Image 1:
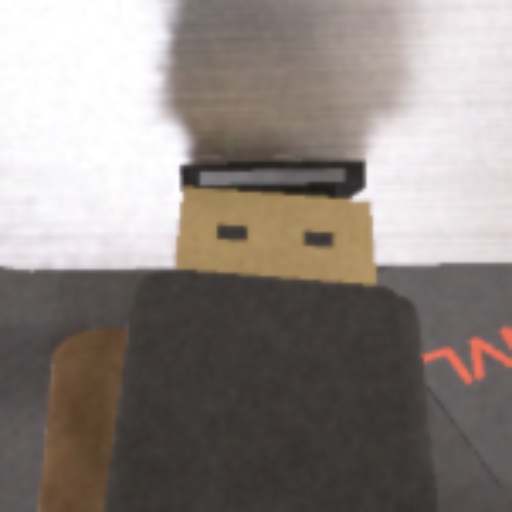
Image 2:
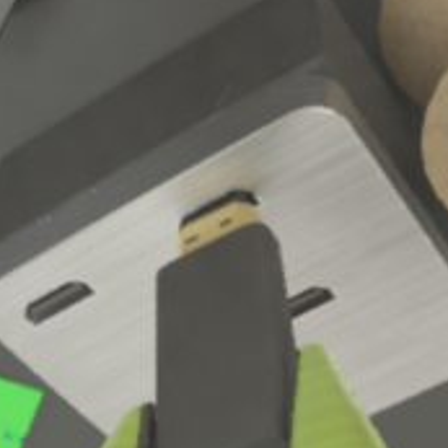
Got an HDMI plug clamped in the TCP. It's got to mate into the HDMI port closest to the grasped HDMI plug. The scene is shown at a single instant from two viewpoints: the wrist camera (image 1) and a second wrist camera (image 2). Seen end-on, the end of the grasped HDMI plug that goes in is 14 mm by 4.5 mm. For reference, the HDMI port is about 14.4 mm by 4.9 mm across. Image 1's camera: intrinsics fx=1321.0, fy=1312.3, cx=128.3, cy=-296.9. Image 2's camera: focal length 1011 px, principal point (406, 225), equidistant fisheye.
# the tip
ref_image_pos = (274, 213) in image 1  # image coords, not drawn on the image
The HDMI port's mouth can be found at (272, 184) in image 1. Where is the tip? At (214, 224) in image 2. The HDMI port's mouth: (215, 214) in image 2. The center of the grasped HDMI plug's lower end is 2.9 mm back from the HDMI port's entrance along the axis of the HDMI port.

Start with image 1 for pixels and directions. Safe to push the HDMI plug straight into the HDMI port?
Not yet. Swing the HDMI plug's tail end 3° right, pivoting on its tip. Roll it 4° counterclockwise, as seen from its tail end. Then guide it straight in.

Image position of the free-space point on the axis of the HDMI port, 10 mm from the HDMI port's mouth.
(279, 291)

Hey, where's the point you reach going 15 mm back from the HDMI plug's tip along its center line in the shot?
(272, 390)

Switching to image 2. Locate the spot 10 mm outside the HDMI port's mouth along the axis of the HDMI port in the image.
(214, 253)

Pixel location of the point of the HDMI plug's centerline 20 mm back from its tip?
(220, 307)

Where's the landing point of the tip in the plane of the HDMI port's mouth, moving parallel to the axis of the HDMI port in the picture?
(215, 213)

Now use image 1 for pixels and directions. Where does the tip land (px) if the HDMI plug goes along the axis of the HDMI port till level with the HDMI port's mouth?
(273, 185)

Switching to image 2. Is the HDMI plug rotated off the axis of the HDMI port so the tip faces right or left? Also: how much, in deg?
3° left

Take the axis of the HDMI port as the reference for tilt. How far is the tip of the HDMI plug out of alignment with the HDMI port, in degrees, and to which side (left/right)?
3 degrees, left
